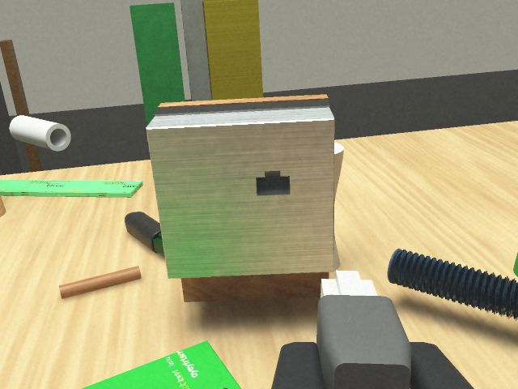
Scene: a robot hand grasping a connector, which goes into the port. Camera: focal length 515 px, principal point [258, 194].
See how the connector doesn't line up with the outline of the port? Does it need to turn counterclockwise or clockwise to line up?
counterclockwise

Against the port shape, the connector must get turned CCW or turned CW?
CCW

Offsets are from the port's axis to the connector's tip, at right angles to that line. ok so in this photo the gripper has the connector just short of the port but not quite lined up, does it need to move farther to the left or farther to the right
farther to the left

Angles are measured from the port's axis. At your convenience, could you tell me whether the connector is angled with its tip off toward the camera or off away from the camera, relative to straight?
Away
